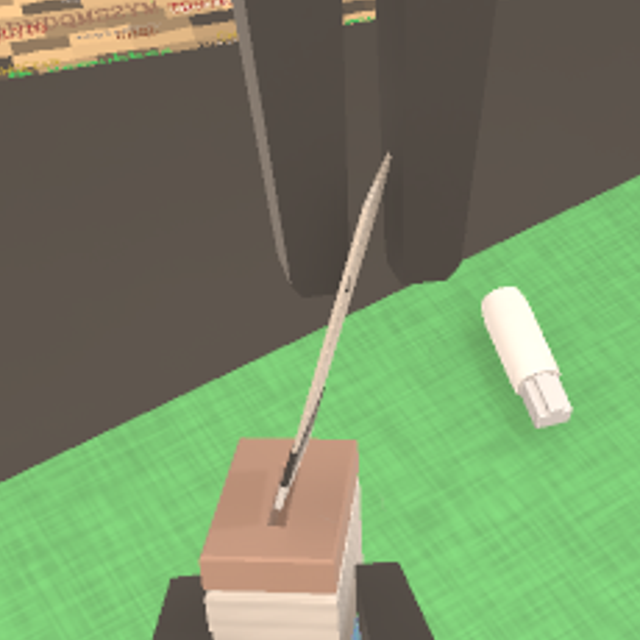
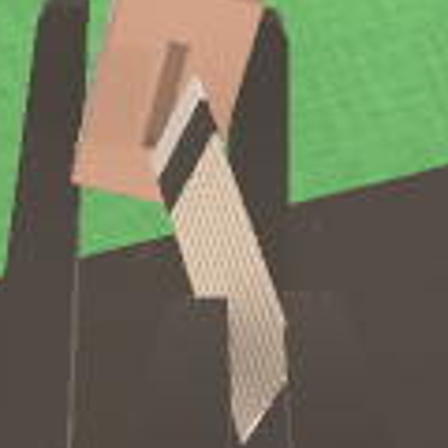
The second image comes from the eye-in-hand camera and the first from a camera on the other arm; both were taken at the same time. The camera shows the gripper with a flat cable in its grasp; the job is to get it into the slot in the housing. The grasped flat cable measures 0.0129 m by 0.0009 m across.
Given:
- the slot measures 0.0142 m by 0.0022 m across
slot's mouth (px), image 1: [283, 493]
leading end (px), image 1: [291, 474]
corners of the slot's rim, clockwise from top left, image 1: [282, 464], [298, 464], [283, 525], [266, 524]
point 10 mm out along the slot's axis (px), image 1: [277, 426]
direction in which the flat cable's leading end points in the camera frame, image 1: [-0.24, 0.59, 0.77]
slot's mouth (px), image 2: [164, 98]
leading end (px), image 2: [174, 118]
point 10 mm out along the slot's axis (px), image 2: [162, 134]
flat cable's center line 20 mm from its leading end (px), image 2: [213, 236]
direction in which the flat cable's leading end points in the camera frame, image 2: [-0.28, -0.71, 0.65]
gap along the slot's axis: 3 mm
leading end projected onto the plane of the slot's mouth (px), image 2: [174, 106]
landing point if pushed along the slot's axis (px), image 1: [293, 497]

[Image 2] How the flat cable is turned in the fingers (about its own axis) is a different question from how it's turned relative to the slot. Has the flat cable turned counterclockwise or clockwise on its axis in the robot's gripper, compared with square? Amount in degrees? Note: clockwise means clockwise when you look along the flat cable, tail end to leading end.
27 deg clockwise

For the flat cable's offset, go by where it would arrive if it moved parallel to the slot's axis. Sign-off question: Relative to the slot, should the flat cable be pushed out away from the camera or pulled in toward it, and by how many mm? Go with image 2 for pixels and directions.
In toward the camera, 1 mm

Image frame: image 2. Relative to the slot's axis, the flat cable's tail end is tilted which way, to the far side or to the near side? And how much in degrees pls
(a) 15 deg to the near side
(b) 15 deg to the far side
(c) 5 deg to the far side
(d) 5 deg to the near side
b

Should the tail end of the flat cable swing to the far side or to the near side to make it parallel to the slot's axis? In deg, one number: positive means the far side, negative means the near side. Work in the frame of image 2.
-15

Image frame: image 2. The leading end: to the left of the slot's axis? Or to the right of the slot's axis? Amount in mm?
1 mm right

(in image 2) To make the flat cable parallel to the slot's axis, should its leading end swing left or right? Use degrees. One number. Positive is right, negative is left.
15

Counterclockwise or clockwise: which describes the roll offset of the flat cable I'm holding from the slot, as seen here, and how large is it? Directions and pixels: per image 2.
Clockwise, 7°.

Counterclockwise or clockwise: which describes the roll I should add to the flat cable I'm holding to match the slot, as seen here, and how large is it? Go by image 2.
Counterclockwise, 7°.

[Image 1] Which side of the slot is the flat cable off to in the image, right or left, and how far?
Right, 1 mm

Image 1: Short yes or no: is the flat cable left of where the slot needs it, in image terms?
No
